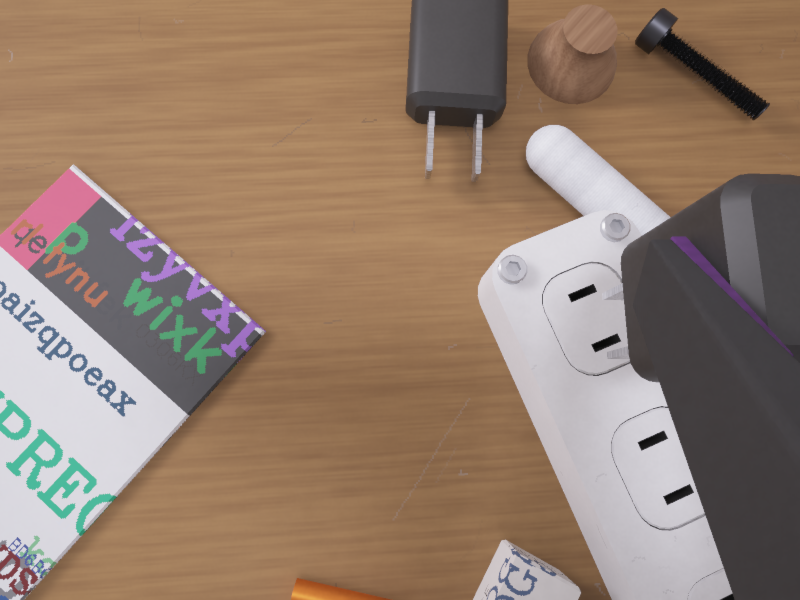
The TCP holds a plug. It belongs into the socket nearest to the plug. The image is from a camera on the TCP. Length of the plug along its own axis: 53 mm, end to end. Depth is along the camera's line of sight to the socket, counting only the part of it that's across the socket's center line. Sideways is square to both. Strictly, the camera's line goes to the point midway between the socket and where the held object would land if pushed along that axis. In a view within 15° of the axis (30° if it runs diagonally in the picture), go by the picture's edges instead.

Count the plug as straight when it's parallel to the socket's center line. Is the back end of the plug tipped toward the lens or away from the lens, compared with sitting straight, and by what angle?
Away from the lens, 3°
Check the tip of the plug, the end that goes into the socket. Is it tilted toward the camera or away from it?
Toward the camera
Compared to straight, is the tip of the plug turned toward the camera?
Yes
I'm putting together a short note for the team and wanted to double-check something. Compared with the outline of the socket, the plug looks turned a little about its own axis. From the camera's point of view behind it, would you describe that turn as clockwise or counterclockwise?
Clockwise
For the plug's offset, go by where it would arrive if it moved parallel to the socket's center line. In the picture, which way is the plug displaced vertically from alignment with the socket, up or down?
Down
